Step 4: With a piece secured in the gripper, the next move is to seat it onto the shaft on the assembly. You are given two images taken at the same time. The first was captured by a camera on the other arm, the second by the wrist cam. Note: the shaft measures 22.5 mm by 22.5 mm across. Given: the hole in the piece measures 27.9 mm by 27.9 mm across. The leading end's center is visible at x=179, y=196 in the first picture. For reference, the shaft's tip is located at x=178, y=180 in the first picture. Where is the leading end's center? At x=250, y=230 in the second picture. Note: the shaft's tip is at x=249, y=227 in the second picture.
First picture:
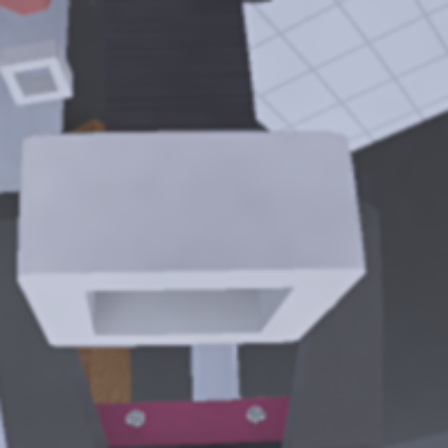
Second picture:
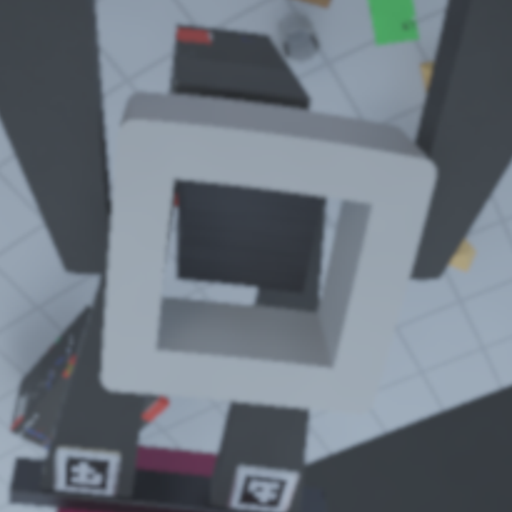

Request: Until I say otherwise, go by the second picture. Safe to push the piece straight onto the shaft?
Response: Yes. It's lined up and straight, so guide it straight on.
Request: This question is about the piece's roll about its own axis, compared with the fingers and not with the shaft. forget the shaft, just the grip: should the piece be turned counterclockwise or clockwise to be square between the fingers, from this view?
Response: counterclockwise
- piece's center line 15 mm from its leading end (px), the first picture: x=182, y=288
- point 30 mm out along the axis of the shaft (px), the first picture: x=185, y=369
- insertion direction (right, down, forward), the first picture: [0.00, -0.95, 0.31]
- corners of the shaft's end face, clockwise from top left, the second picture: x=189, y=157, x=326, y=175, x=303, y=293, x=175, y=279
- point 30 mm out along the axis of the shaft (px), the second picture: x=264, y=305
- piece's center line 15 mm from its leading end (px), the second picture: x=257, y=266
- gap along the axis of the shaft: 2.5 mm
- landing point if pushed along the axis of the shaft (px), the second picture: x=249, y=225
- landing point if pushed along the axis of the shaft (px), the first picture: x=178, y=181
